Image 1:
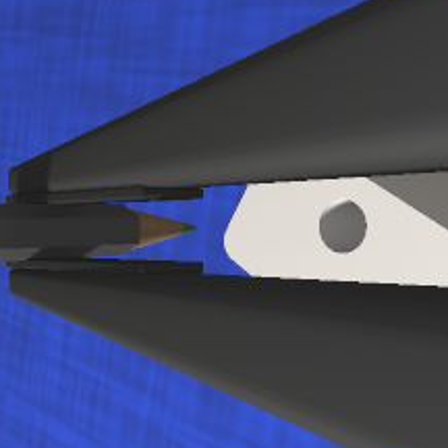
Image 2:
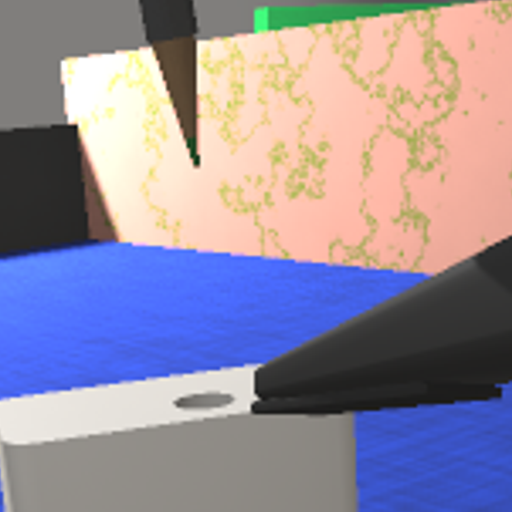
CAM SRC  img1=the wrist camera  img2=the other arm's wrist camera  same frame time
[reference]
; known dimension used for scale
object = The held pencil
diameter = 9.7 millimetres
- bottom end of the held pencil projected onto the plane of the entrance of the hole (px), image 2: (214, 397)
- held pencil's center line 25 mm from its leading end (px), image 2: (171, 28)
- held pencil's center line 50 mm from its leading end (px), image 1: (21, 232)

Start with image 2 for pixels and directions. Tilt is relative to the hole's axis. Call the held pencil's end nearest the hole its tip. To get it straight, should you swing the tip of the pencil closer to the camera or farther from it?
closer

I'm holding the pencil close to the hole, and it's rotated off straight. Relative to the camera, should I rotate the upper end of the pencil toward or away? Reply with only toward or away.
away
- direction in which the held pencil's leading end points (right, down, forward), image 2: [0.18, 0.89, 0.42]
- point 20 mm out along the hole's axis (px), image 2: (196, 302)
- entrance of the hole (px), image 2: (204, 401)
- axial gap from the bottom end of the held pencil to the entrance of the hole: 45.2 mm
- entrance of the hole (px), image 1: (342, 226)
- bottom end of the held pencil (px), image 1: (194, 228)

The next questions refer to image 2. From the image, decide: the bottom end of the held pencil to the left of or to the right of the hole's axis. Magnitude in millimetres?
right, 2.1 mm

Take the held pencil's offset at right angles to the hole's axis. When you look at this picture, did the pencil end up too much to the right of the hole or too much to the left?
right

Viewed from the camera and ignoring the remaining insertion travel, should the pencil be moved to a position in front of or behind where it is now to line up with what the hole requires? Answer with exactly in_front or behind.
in_front
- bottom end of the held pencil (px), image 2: (196, 167)
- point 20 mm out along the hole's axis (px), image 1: (286, 226)
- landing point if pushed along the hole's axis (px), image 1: (330, 226)
